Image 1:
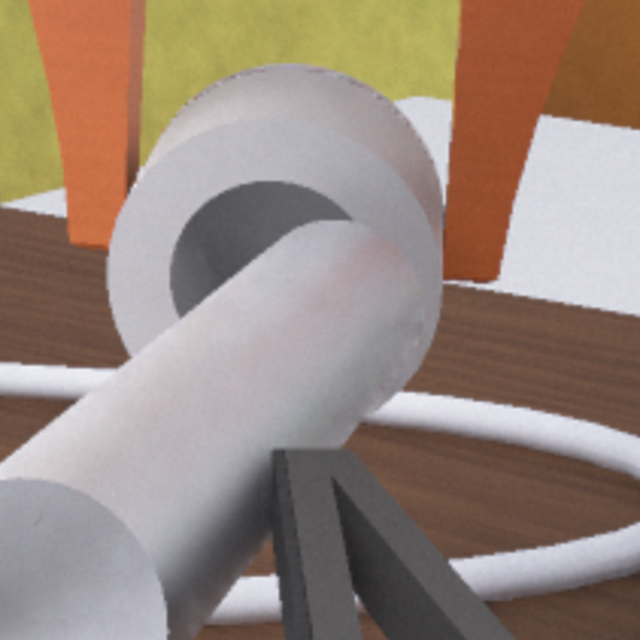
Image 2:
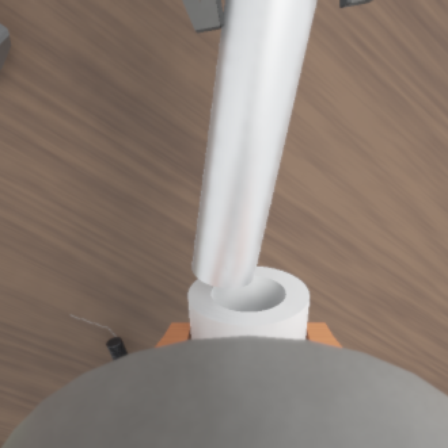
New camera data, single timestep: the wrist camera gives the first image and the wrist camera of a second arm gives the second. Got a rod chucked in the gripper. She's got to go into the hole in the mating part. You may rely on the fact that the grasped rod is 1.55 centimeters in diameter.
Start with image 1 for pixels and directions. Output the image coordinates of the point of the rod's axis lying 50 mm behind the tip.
x=166, y=479

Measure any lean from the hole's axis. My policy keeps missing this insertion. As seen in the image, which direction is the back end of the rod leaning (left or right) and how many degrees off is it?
Left, 11 degrees

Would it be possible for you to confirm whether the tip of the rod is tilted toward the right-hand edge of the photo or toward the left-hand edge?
It is tilted toward the right-hand edge.

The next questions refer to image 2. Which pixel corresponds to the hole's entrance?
x=248, y=292

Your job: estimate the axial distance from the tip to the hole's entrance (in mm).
6.3 mm

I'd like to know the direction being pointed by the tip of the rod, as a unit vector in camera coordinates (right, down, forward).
[-0.18, 0.78, 0.60]

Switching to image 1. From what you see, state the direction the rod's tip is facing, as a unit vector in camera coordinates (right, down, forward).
[0.32, -0.07, 0.95]

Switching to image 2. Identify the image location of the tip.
x=223, y=271

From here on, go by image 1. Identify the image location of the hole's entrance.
x=272, y=281

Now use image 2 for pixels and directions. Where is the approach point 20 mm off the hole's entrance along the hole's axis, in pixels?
x=249, y=217

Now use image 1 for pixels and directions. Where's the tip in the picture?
x=338, y=305

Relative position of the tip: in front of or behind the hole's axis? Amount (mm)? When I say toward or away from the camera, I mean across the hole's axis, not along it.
In front, 1.4 mm

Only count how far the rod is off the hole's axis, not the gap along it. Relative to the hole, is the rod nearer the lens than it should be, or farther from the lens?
Nearer

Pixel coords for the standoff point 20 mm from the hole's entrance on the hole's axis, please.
x=252, y=356

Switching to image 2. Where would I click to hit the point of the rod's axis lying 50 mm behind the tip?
x=264, y=33

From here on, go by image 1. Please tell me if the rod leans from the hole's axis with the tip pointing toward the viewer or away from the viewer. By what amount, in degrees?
Away, 3 degrees

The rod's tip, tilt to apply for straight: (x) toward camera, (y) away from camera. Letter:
x

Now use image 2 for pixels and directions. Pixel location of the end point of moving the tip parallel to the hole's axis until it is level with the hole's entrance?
x=223, y=293

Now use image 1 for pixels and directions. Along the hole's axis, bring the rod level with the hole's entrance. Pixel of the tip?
x=342, y=282

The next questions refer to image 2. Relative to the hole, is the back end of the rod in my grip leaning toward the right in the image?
Yes

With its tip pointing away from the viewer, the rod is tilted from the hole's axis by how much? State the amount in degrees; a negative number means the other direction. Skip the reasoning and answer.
4

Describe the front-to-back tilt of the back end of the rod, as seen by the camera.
Leaning toward the camera

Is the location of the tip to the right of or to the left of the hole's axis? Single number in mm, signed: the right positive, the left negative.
-6.4
